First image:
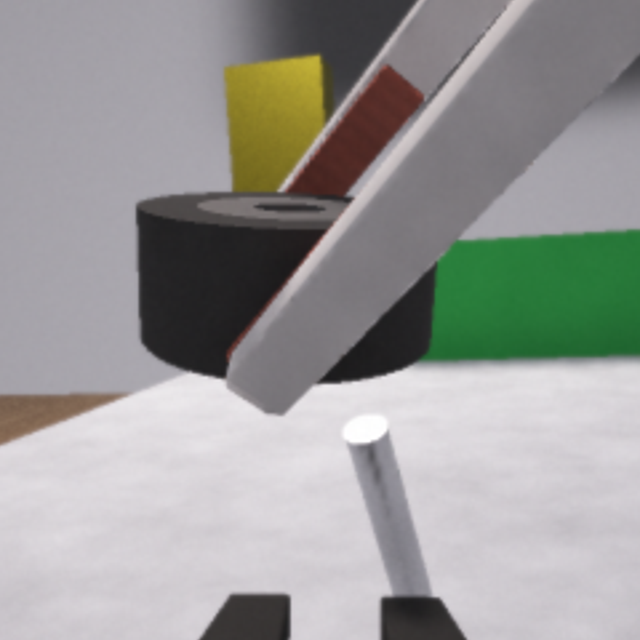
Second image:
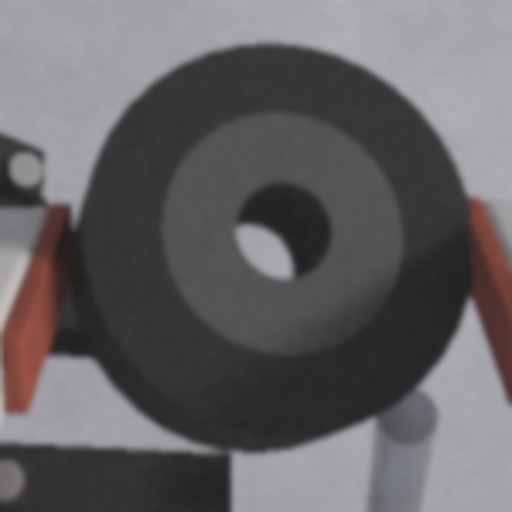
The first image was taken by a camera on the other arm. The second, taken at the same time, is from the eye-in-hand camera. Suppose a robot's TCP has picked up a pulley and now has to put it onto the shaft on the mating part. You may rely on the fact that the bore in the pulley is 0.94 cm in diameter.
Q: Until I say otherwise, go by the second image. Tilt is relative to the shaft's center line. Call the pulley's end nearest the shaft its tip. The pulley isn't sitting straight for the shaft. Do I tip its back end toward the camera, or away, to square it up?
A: Away
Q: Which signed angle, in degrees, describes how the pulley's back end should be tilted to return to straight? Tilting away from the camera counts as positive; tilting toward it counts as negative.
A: +16°
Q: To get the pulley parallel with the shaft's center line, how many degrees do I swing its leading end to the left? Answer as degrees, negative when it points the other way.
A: -14
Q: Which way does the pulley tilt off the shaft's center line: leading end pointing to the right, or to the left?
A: left
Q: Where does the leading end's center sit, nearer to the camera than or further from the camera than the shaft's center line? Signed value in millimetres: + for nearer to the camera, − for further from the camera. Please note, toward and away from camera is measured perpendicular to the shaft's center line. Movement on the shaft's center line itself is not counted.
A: -3.1
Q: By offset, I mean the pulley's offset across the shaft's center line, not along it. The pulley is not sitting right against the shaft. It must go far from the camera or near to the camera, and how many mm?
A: Near to the camera, by 3.1 mm.
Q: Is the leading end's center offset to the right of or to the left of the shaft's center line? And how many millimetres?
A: 18.7 mm left
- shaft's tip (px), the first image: (365, 428)
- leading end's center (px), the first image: (286, 339)
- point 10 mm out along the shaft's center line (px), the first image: (351, 381)
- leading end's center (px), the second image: (249, 268)
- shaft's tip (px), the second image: (406, 414)
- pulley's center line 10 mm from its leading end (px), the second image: (268, 247)
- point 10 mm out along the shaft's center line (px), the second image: (411, 380)
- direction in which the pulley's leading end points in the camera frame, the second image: [-0.20, 0.36, 0.91]
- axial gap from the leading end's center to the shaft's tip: 29.7 mm
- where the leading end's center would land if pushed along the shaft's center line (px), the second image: (257, 383)
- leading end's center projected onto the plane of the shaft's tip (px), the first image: (340, 504)
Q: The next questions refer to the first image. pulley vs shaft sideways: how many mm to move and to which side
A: 7.5 mm, right
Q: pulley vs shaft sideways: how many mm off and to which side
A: 7.5 mm, left
